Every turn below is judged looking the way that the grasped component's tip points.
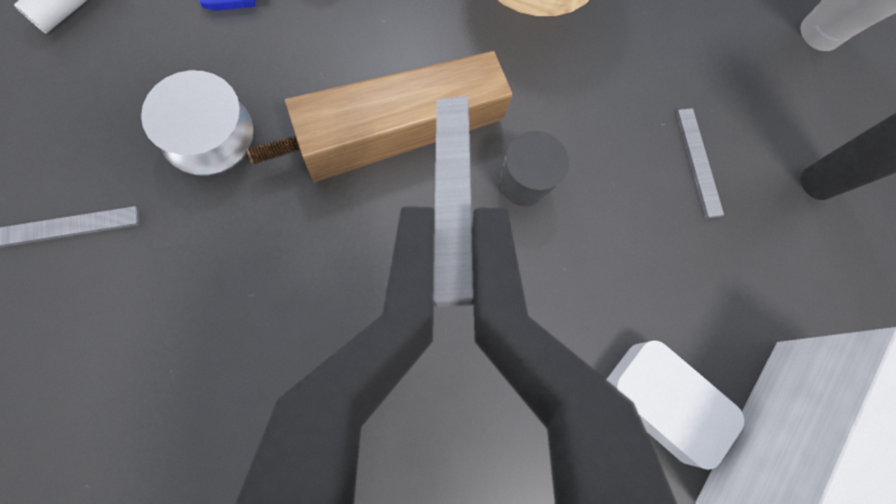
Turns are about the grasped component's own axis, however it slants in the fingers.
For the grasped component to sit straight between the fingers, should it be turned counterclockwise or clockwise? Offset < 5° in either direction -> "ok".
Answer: Clockwise

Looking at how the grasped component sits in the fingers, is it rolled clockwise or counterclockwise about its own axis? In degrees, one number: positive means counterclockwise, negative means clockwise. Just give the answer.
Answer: 8
